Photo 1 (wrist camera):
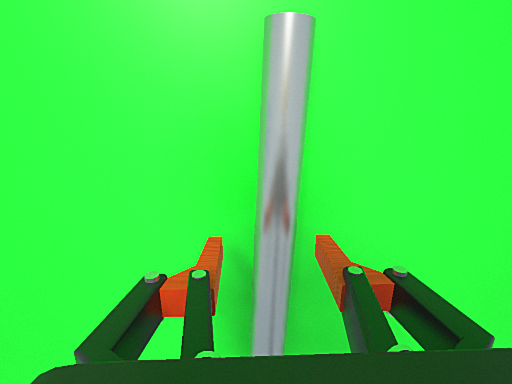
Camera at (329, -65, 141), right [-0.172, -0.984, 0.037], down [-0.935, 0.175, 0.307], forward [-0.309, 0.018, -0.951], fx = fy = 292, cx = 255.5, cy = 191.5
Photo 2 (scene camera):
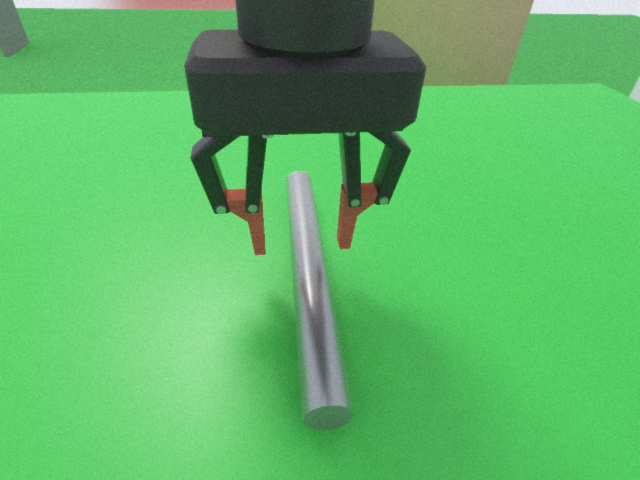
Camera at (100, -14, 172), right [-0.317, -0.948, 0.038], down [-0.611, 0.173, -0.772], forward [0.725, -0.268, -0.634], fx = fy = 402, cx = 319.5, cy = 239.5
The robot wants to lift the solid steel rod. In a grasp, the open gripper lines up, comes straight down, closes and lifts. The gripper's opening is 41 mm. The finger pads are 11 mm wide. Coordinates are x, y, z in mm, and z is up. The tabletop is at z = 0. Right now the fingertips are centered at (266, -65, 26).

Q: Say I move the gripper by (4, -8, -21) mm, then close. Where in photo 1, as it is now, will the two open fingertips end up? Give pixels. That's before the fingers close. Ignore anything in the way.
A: (238, 216) and (319, 215)

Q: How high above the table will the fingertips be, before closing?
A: 4 mm

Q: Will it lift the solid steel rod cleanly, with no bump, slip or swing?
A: Yes.

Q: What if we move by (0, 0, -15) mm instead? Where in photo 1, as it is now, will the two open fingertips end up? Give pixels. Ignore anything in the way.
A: (225, 232) and (308, 230)

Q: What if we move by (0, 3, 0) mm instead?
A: (216, 248) and (308, 246)
